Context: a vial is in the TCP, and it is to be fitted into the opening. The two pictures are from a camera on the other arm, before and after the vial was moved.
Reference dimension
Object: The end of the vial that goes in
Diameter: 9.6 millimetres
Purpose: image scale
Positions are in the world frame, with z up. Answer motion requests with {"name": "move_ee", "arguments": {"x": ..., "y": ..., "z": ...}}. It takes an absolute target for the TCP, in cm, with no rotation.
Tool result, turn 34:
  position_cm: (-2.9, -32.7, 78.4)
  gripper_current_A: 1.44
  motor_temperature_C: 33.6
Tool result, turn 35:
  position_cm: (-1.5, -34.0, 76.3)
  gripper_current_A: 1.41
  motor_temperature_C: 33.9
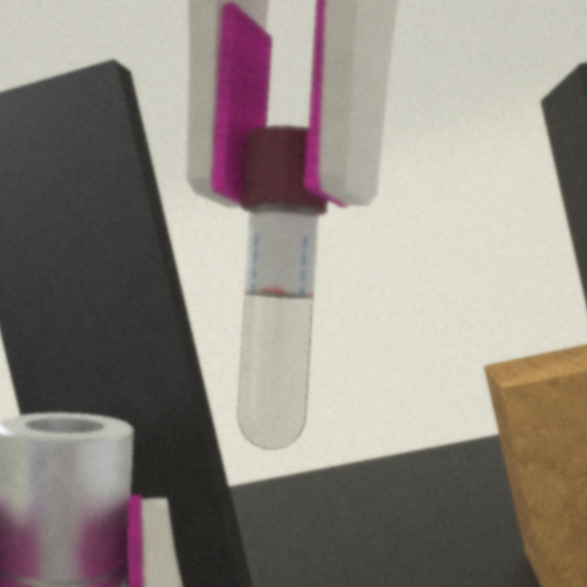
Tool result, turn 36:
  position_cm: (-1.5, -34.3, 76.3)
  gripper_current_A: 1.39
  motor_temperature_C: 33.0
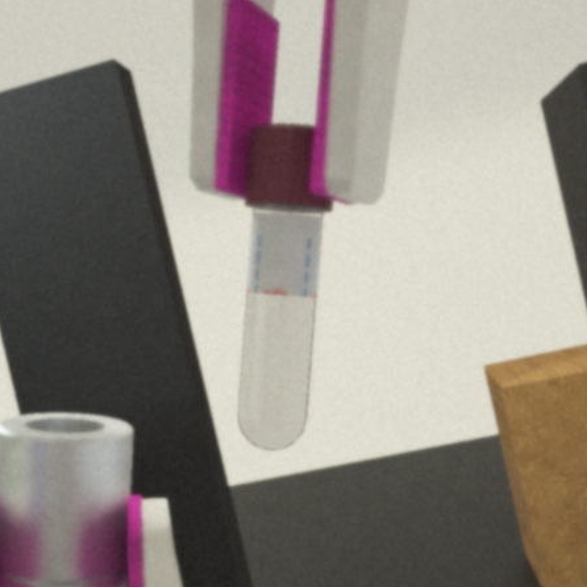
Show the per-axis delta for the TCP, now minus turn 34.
(1.4, -1.6, -2.1)

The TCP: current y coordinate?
-34.3 cm

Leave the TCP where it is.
{"name": "move_ee", "arguments": {"x": -1.5, "y": -34.3, "z": 76.3}}
